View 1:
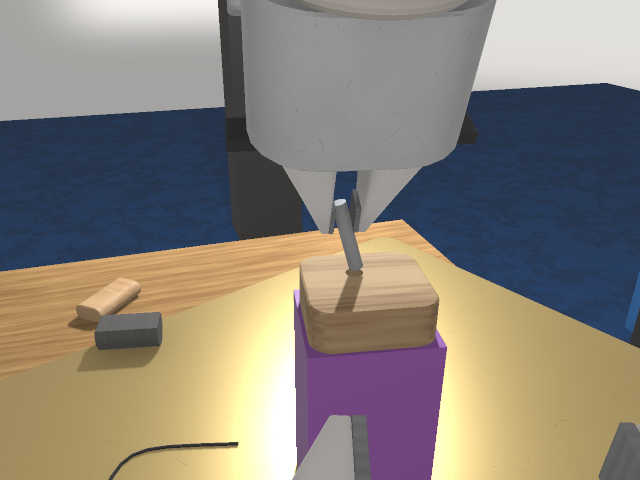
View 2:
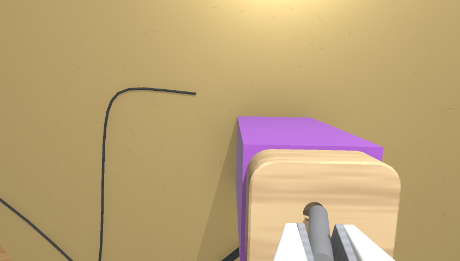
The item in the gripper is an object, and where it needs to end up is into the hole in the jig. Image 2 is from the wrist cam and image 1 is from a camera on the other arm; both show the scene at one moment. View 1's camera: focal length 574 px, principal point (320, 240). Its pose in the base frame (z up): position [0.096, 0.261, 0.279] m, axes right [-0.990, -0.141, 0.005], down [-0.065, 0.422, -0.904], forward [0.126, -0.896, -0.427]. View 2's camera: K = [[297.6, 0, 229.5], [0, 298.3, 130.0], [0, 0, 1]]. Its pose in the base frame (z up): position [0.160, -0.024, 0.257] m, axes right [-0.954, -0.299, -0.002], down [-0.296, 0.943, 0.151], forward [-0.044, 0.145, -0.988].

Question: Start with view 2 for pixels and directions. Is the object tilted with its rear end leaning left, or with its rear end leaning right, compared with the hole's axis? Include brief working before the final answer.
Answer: Tip at (318, 213)
30 mm back along its center line: (320, 254)
If it were straight, that would be at (348, 258)
The difference has a component of 26.8 px left
At about 3.43 px/mm, that's 26.8 / 3.43 = 7.8 mm
Its rear end leans asin(7.8 / 30) = 15° that way, so its tip points right
Answer: Left

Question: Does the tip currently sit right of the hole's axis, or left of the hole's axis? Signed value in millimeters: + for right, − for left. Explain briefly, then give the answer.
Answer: Tip at (318, 213), hole at (313, 212)
Gap along the axis ≈ 2.7 mm
Pushed straight in, it lands at (316, 211)
Its miss has a component of 2.1 px right
Scale that way ≈ 2.51 px/mm
Offset = 2.1 / 2.51 = 0.8 mm
Answer: 0.8

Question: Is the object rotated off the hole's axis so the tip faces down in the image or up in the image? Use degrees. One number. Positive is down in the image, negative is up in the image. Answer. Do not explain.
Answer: 1

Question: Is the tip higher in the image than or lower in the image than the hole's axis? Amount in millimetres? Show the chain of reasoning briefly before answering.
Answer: Tip at (318, 213), hole at (313, 212)
Gap along the axis ≈ 2.7 mm
Pushed straight in, it lands at (316, 211)
Its miss has a component of 1.3 px up in the image
Scale that way ≈ 2.38 px/mm
Offset = 1.3 / 2.38 = 0.5 mm
Answer: 0.5 mm higher
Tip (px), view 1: (355, 266)
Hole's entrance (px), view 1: (354, 272)
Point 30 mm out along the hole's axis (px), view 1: (356, 215)
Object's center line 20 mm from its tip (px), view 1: (346, 231)
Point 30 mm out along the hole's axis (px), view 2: (341, 254)
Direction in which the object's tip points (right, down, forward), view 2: [0.26, -0.13, 0.96]
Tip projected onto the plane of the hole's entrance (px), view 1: (355, 271)

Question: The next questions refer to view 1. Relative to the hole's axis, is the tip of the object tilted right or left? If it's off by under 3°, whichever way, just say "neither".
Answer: Right

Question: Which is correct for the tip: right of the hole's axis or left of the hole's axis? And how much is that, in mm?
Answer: 0.7 mm right
